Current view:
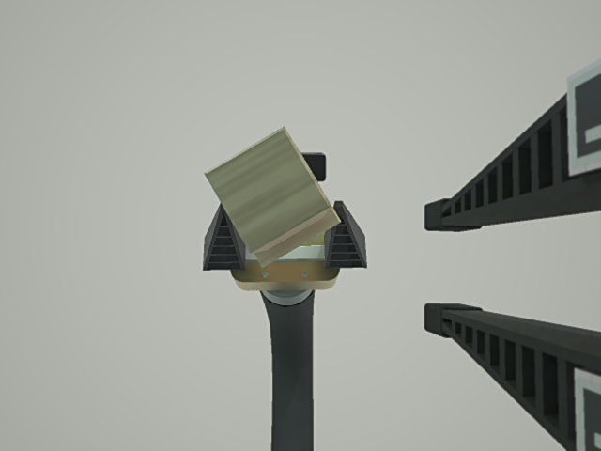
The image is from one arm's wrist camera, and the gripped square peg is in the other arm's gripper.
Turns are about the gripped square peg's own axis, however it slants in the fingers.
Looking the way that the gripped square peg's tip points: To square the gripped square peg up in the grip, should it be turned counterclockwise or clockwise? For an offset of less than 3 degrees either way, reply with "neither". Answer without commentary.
Counterclockwise

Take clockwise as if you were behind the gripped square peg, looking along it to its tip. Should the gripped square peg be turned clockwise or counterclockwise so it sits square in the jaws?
Counterclockwise

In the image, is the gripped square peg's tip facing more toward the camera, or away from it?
Toward
